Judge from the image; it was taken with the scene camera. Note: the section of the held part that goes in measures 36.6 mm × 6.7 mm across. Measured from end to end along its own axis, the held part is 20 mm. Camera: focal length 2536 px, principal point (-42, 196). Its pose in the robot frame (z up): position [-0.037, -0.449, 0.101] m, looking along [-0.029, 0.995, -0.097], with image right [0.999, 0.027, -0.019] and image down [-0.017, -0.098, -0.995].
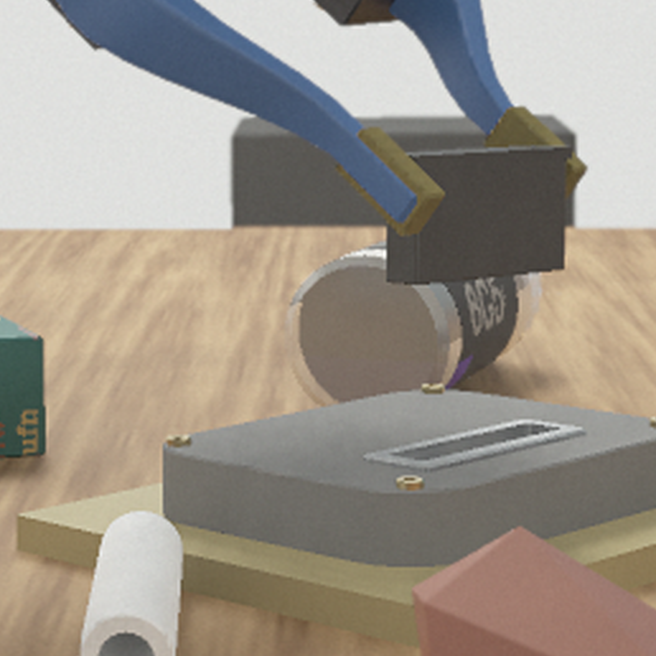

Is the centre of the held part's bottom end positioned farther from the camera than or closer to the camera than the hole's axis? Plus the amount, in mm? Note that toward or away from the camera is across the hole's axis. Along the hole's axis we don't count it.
4.2 mm closer
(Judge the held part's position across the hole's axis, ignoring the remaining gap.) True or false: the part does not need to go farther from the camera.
False
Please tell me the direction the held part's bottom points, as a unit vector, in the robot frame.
[-0.01, -0.02, -1.00]
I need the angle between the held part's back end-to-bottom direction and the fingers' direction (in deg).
51
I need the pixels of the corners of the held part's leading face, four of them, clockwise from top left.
(384, 282), (534, 267), (566, 270), (416, 285)
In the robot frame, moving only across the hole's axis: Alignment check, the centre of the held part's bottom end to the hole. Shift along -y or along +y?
+y
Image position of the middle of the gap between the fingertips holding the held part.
(499, 201)
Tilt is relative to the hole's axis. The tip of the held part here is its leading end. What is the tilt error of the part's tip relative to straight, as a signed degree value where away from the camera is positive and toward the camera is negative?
-2°
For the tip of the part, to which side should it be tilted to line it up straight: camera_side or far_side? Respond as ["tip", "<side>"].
["tip", "far_side"]
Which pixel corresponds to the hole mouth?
(477, 441)
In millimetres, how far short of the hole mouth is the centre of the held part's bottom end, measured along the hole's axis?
27.8 mm
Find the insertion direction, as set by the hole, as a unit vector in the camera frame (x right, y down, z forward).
[0.02, 1.00, 0.10]
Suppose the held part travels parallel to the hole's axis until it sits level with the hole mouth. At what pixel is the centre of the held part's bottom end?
(477, 446)
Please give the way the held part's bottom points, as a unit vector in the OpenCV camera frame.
[0.00, 1.00, 0.07]
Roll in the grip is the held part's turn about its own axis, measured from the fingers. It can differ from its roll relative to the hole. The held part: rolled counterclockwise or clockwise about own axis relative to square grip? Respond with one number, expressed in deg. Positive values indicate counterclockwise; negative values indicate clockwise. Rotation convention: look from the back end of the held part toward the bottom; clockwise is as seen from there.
-7
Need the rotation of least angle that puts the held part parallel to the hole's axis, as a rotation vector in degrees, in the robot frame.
[1, -1, 0]
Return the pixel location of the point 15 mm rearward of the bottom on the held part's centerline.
(478, 183)
